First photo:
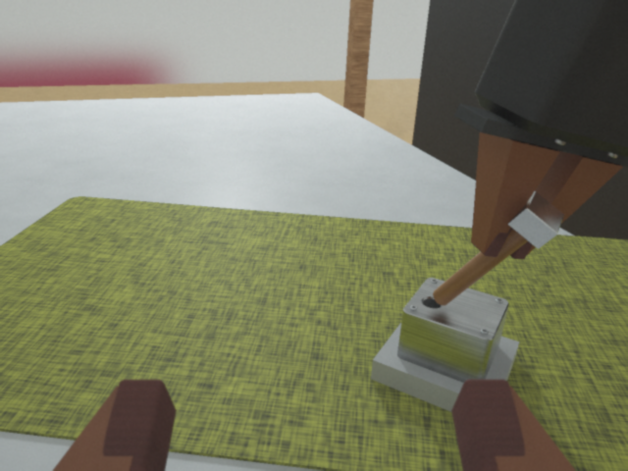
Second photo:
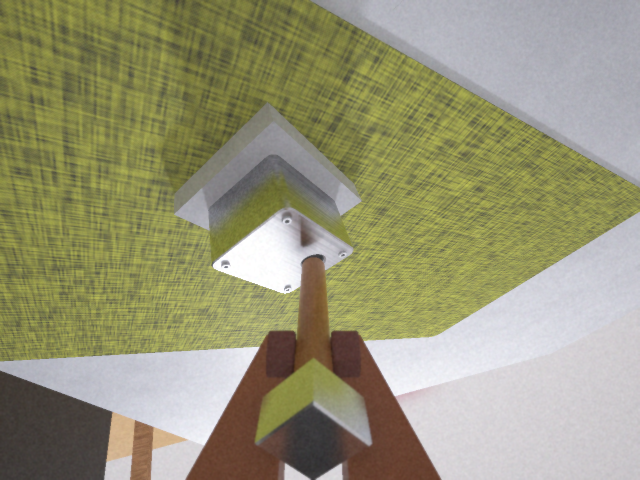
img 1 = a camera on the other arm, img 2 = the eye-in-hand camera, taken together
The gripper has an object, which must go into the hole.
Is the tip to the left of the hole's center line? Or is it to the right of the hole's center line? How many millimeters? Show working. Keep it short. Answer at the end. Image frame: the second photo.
Tip at (313, 266), hole at (313, 262)
Gap along the axis ≈ 5.5 mm
Pushed straight in, it lands at (310, 257)
Its miss has a component of 1.4 px left
Scale that way ≈ 2.1 px/mm
Offset = 1.4 / 2.1 = 0.7 mm
So: left, 0.7 mm
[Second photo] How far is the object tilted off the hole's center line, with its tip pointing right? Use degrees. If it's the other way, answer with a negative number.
+7
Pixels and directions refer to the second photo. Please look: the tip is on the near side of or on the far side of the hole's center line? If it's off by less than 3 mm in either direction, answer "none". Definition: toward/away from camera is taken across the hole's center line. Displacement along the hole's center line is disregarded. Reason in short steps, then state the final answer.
The second photo: tip at (313, 266), hole at (313, 262)
The first photo: tip at (439, 298), hole at (432, 302)
Let g be the gap along the axis, d the offset away from the second photo's camera, and s the offset to the right in the second photo
s ≈ -0.7 mm
In the second photo it looks 2.1 mm out along the axis: 0.85 g + 0.53 d = 2.1
In the first photo it looks 3.9 mm across the axis (right is positive): -0.73 d - 0.69 s = 3.9
Solving: g = 5.4 mm, d = -4.7 mm
So: near side
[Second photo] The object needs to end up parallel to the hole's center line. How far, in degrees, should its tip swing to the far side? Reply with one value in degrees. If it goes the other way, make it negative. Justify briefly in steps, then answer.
If it were straight, the object would be seen about 59° from end-on
It's seen about 27° from end-on
Its tail end leans 59 - 27 = 32° to the near side, so its tip points to the far side
So: -32
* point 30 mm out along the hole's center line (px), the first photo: (439, 257)
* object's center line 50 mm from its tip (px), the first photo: (497, 251)
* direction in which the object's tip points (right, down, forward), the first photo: [-0.41, 0.56, 0.72]
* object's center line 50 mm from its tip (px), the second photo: (313, 339)
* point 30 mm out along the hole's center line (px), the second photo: (330, 319)
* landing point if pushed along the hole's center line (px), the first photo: (438, 306)
